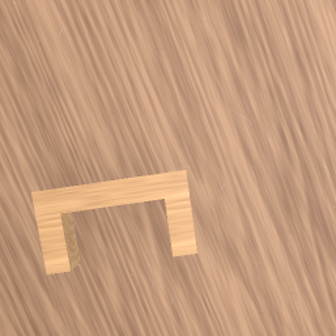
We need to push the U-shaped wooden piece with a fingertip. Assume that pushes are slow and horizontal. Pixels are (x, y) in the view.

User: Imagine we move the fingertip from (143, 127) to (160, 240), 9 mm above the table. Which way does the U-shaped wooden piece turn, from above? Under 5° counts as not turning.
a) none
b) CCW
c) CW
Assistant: c
